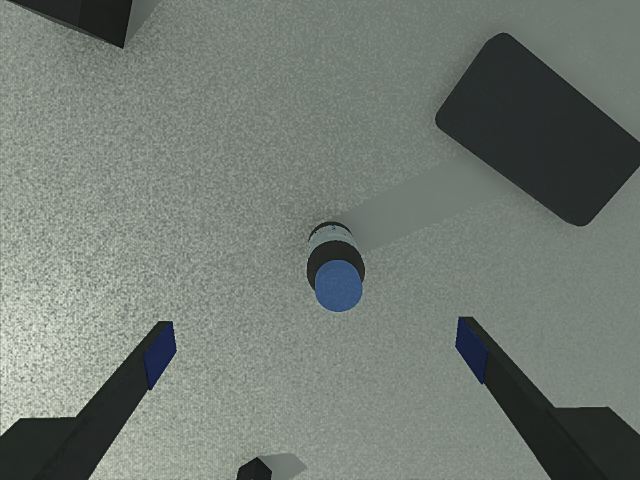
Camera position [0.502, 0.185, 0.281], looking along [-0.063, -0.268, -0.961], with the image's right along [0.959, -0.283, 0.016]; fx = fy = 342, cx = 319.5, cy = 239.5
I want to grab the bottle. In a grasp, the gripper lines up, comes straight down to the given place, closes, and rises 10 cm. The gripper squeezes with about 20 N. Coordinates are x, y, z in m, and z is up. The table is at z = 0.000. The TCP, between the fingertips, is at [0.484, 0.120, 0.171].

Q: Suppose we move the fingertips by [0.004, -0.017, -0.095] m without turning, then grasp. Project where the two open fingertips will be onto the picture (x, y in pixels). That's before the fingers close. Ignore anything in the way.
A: [249, 276] and [408, 274]

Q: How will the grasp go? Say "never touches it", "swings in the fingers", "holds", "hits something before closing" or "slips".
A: holds
